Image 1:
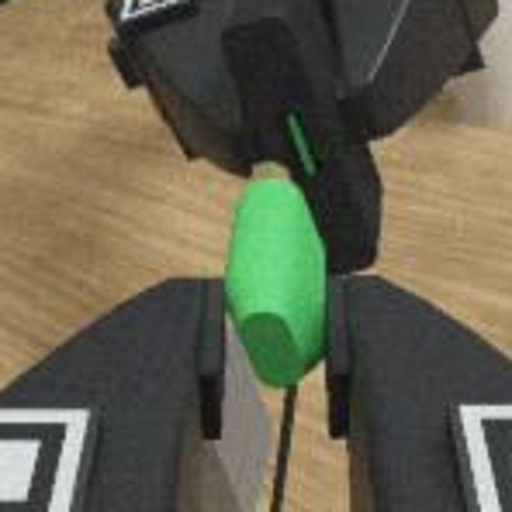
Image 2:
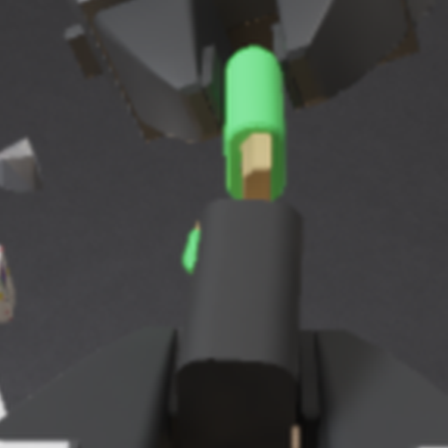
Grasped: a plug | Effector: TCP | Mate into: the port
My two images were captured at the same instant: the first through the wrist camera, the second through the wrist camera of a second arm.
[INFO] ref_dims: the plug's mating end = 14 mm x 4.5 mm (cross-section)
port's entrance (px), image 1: (300, 146)
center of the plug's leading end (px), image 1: (283, 200)
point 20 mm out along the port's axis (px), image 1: (286, 201)
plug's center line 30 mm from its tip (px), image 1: (274, 316)
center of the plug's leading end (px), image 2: (256, 202)
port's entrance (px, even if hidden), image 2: (249, 321)
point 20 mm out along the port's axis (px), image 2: (258, 223)
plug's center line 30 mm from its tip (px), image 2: (254, 94)
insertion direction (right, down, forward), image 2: [-0.07, 0.68, -0.73]
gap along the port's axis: 23.1 mm
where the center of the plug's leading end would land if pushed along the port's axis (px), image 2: (245, 313)
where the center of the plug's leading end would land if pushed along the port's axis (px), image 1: (300, 137)
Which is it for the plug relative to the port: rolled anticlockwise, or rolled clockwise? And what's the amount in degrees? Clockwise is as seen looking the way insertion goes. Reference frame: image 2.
clockwise, 0.4°
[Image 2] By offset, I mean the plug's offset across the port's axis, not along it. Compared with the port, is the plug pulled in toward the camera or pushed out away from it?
Pulled in
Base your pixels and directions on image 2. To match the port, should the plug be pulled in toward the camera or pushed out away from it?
Pushed out
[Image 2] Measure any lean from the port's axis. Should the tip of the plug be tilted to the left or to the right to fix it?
The tip should be tilted to the left.
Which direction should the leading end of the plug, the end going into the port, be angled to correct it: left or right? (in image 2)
left
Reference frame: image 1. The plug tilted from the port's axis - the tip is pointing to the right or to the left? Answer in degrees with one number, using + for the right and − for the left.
-4.8
